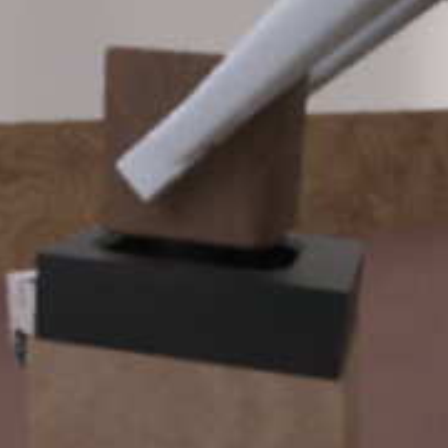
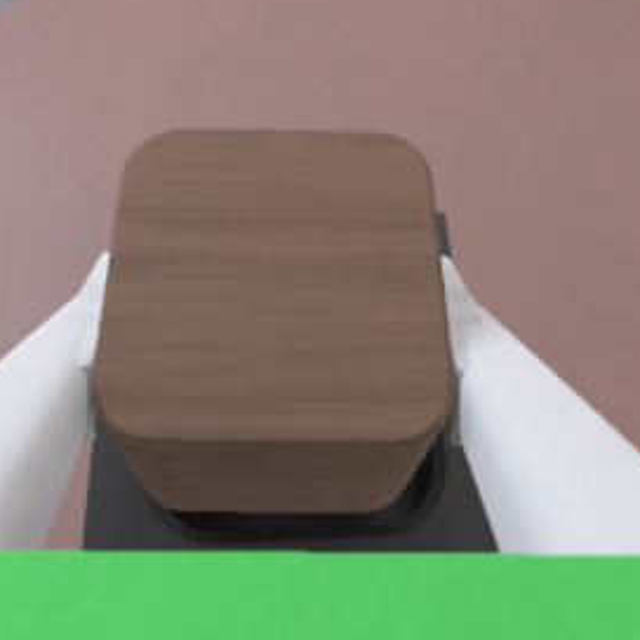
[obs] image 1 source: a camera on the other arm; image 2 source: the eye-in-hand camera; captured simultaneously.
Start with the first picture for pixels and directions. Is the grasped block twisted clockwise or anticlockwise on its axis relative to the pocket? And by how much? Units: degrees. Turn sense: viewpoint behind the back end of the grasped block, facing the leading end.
Clockwise, 2°
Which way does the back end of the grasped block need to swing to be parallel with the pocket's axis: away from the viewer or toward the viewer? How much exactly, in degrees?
0°
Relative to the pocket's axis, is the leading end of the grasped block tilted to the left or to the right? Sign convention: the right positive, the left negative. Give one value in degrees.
1
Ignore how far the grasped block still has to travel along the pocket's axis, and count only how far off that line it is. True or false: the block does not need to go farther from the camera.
False
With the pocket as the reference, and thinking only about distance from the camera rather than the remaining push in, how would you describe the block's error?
Closer to the camera than the target
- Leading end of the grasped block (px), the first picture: [202, 227]
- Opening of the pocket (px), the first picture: [204, 243]
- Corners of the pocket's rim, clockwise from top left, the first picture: [87, 247], [142, 219], [303, 239], [280, 272]
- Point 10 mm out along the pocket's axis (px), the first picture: [207, 202]
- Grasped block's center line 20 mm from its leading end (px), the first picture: [207, 142]
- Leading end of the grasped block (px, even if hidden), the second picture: [275, 370]
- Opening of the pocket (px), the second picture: [293, 377]
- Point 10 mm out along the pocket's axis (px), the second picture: [294, 359]
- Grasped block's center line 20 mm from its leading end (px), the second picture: [275, 326]
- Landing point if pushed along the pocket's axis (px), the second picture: [275, 378]
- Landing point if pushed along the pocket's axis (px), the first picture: [201, 245]
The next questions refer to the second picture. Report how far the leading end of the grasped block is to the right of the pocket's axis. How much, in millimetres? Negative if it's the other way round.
-2.8
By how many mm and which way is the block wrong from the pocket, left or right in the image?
2.8 mm left
